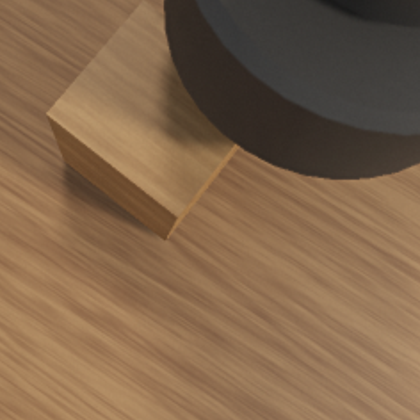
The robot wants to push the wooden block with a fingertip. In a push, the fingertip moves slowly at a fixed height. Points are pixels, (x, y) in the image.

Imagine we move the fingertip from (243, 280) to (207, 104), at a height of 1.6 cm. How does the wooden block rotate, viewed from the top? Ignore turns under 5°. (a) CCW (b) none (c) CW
a
